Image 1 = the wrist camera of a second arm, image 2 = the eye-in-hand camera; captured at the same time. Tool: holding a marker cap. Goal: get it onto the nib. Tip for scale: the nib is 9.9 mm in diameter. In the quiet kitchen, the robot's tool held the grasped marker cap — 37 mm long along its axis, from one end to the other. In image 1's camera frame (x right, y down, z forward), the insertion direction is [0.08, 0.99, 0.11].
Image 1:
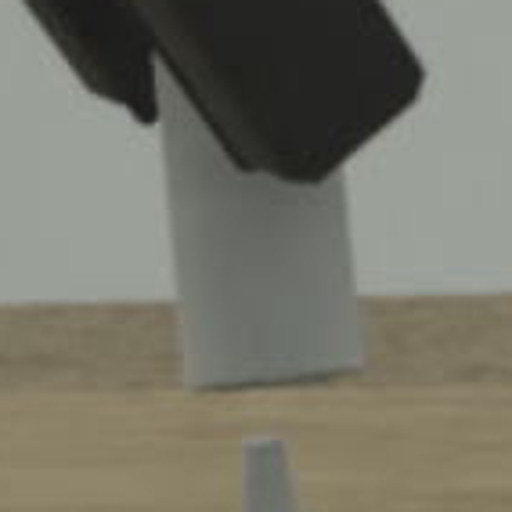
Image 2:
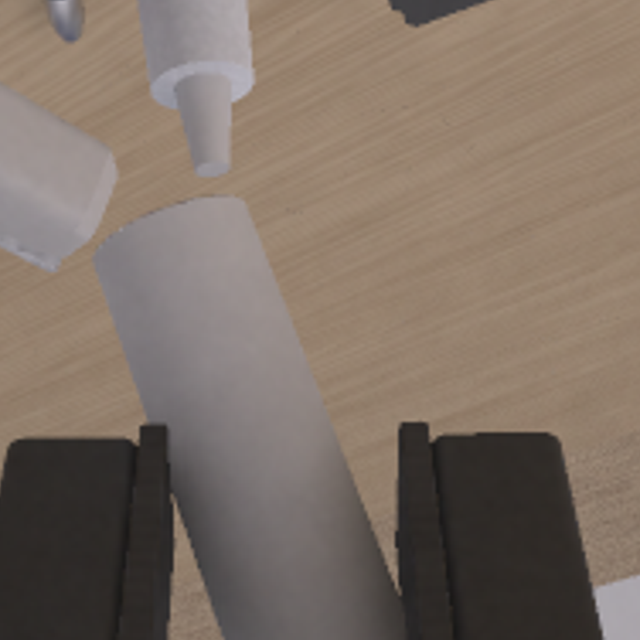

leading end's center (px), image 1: x=275, y=383
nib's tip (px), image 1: x=262, y=439
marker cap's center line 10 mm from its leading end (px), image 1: x=262, y=249
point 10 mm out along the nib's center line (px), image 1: x=249, y=309
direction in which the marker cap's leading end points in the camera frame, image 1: [0.12, 0.98, -0.14]
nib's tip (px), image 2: x=212, y=169
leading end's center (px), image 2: x=168, y=230
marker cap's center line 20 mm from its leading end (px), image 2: x=255, y=465
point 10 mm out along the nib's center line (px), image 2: x=226, y=282
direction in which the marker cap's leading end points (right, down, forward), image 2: [-0.36, -0.84, 0.40]
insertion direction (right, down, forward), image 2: [-0.14, -0.85, 0.52]
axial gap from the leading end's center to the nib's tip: 5.0 mm
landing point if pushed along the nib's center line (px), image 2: x=163, y=174
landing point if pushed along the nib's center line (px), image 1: x=282, y=449
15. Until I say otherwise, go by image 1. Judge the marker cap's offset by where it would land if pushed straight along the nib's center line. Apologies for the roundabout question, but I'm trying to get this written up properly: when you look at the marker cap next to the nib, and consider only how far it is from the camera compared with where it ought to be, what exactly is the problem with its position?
It's too close to the camera
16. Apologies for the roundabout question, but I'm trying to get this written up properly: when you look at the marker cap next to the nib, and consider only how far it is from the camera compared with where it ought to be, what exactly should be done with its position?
Move it farther from the camera
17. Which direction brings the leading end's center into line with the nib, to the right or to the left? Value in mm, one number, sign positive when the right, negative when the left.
-1.4
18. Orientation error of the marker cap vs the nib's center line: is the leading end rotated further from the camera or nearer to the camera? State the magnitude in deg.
nearer, 14.6 degrees
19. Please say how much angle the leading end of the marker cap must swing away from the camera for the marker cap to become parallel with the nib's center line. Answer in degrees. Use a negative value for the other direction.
14.6
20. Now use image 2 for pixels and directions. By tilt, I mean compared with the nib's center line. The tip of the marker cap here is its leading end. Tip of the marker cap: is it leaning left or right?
Left.
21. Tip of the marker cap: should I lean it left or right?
Right.
